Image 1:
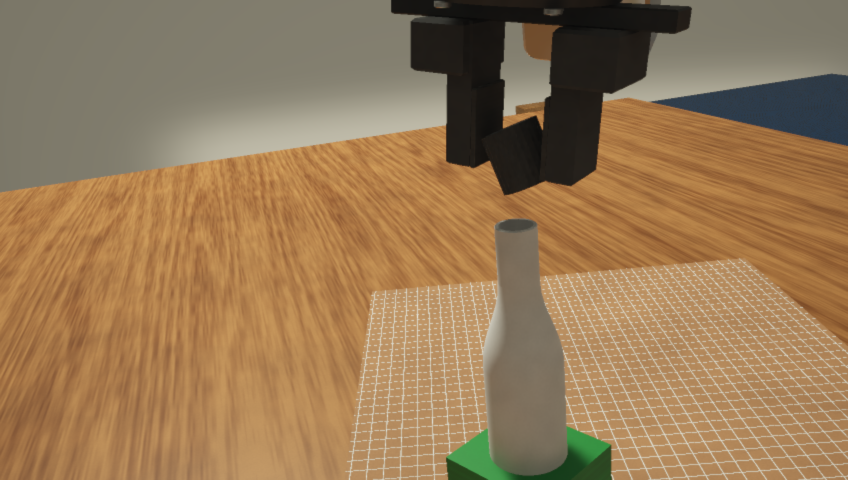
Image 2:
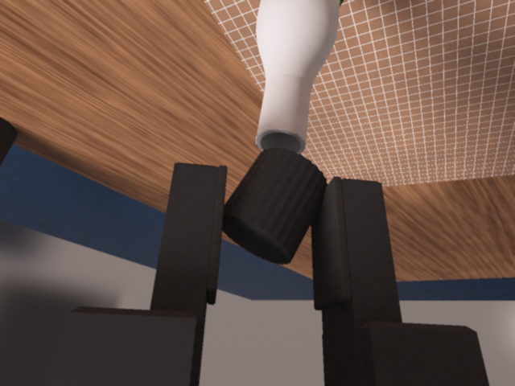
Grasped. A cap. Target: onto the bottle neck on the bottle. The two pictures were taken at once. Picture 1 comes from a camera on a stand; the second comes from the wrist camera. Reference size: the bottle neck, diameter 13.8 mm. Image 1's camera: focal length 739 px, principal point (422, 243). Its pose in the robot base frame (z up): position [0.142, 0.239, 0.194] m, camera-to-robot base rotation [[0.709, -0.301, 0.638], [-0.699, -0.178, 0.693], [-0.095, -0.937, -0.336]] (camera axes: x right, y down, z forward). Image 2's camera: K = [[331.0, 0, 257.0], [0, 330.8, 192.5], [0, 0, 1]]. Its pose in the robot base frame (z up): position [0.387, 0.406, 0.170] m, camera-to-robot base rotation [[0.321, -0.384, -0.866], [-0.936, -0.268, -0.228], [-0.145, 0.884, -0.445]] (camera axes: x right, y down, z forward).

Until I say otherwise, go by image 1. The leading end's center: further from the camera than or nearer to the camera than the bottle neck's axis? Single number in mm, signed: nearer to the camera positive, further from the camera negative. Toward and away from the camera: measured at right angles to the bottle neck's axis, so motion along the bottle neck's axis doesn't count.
-4

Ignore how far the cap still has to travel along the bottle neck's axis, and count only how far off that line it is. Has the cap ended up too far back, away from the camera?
Yes

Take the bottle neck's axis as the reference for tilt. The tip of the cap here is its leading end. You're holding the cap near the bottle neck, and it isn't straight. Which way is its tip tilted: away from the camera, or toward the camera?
toward

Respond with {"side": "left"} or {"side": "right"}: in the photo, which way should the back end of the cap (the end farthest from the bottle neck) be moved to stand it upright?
{"side": "right"}

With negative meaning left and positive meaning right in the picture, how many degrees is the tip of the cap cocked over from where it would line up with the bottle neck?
19°
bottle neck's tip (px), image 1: (515, 224)
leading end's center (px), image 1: (531, 183)
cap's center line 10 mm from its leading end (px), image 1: (519, 154)
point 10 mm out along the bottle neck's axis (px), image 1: (514, 194)
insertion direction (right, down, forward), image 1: [0.09, 0.94, 0.34]
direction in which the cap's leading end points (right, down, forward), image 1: [0.40, 0.91, 0.13]
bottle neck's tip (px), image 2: (280, 145)
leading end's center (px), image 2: (292, 174)
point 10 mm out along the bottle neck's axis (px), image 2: (276, 176)
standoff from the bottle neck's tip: 12 mm
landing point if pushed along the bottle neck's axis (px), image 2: (296, 134)
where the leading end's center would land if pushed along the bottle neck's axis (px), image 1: (533, 220)
